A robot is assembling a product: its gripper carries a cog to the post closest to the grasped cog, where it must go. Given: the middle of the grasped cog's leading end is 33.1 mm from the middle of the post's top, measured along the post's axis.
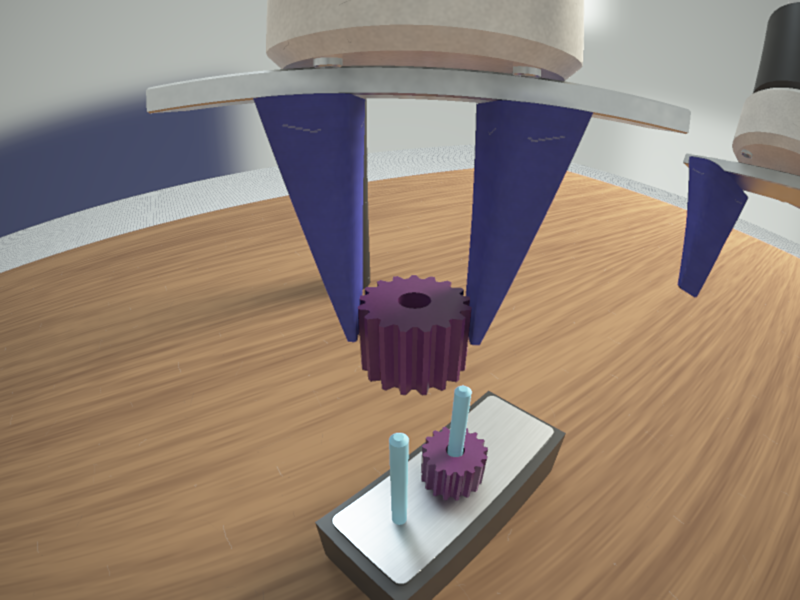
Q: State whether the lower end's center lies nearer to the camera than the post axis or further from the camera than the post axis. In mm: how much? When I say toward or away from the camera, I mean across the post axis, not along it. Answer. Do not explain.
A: 1.9 mm nearer
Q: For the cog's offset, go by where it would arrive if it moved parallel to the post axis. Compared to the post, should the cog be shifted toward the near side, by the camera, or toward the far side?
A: Toward the far side, 1.9 mm.
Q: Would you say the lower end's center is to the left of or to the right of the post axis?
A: right
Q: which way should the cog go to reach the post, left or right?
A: left
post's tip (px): [398, 437]
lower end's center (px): [413, 360]
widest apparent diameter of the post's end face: 10 px
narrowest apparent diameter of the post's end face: 8 px
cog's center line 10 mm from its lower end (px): [414, 329]
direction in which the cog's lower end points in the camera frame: [0.00, 0.87, 0.49]
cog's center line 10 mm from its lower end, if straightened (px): [414, 329]
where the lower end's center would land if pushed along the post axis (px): [411, 441]
